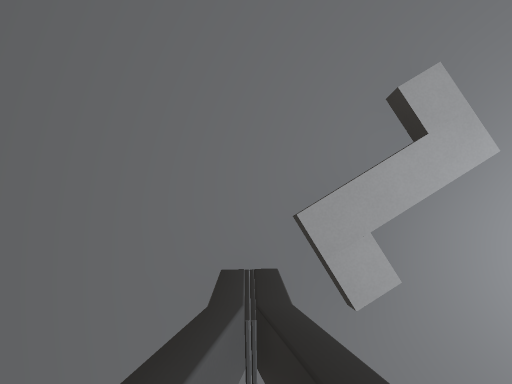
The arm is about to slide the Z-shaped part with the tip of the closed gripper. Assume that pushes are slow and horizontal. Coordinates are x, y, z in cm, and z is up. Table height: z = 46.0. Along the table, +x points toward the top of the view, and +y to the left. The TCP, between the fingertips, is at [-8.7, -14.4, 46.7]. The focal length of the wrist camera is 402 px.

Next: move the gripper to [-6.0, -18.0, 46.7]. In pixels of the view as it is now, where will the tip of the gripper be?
[354, 216]

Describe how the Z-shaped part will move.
It slides along with almost no turn.

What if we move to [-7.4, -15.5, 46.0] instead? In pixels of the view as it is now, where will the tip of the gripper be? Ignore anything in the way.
[282, 255]
